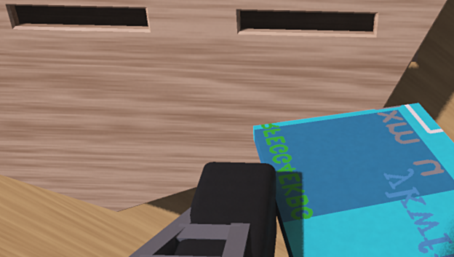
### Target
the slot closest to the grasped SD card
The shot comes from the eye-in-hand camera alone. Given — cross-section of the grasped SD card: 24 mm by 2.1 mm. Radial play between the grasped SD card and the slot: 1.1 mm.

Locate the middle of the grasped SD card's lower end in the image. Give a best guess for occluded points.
(338, 119)
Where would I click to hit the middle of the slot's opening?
(307, 23)
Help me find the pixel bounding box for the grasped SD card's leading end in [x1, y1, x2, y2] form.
[252, 102, 417, 137]
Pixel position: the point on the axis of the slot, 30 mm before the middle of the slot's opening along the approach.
(303, 102)
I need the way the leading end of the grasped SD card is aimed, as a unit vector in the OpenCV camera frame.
[-0.27, -0.48, 0.83]
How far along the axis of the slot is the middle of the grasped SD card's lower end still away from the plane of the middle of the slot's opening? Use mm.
29.8 mm
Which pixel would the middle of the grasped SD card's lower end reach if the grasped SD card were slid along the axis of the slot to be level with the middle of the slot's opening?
(332, 37)
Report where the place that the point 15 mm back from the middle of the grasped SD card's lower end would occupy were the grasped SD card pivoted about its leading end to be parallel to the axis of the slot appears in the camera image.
(344, 191)
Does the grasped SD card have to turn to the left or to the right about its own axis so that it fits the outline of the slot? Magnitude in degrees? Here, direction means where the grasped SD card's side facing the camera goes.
0 deg
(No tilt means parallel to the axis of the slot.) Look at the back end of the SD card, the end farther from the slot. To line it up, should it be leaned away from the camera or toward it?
Toward it
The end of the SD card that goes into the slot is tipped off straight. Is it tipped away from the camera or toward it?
toward
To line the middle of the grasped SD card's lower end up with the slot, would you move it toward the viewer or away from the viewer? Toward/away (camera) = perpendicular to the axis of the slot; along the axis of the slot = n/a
toward
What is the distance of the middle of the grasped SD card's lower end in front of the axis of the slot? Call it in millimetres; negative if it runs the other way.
-3.0
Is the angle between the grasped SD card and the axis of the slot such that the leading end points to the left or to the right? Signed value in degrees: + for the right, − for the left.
-16
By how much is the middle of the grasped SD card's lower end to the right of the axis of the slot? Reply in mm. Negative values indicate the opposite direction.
4.8
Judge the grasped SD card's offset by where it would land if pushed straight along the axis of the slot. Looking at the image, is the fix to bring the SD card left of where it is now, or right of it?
The fix is to bring it left.
